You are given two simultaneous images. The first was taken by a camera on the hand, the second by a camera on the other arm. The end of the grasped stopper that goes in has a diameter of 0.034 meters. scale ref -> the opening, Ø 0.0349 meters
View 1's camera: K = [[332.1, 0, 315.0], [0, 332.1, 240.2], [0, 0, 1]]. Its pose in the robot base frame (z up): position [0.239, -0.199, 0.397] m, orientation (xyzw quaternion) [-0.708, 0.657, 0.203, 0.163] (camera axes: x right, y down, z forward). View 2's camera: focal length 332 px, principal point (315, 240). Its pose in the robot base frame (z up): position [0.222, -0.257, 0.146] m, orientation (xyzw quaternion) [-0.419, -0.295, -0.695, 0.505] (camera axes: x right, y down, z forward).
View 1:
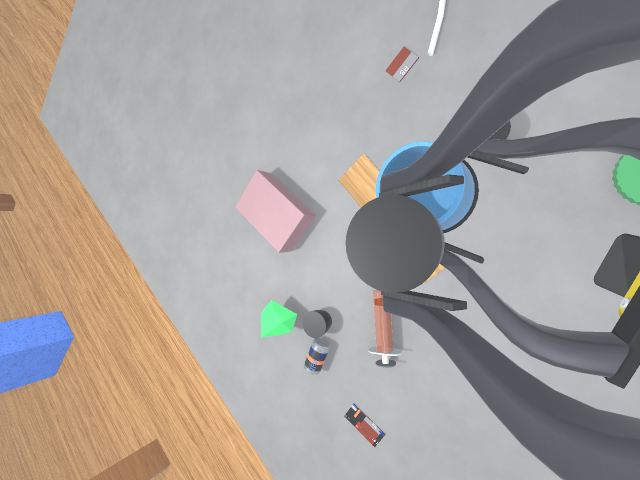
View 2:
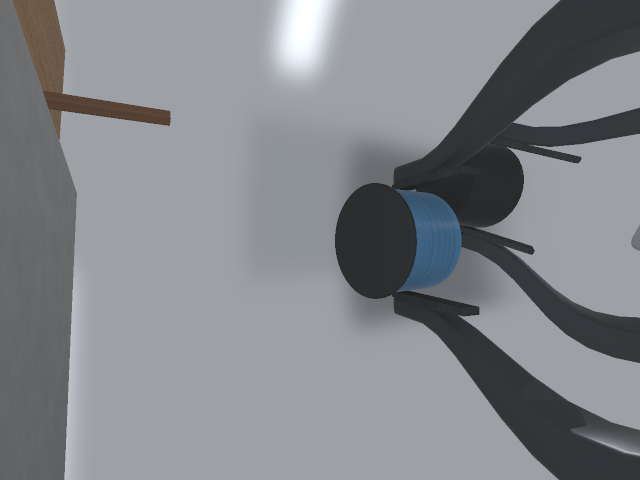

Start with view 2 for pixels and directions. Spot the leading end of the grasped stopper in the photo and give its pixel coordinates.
(442, 181)
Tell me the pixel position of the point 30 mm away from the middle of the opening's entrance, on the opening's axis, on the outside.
(462, 240)
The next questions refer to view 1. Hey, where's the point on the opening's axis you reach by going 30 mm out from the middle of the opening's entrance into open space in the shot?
(390, 174)
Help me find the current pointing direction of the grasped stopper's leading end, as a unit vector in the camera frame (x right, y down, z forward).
[0.50, -0.02, 0.87]
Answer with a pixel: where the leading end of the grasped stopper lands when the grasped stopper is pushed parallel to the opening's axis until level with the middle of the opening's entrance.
(411, 242)
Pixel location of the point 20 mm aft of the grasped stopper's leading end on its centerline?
(393, 243)
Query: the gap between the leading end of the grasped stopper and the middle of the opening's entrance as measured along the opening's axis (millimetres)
5 mm
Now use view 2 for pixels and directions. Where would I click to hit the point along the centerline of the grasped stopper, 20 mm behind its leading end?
(475, 185)
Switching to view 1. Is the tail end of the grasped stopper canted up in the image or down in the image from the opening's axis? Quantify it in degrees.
0.0 deg
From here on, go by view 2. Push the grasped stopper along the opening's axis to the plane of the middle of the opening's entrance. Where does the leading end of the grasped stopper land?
(434, 180)
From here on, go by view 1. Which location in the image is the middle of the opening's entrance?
(416, 186)
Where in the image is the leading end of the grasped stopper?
(407, 242)
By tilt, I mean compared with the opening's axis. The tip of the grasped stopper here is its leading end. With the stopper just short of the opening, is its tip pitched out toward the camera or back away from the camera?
Back away from the camera
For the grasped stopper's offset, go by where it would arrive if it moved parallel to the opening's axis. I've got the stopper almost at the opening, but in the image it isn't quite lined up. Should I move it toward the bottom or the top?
top
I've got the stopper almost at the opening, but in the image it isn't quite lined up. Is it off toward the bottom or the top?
bottom
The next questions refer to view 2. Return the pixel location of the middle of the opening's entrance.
(418, 240)
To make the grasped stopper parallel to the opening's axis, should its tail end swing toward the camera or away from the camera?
away
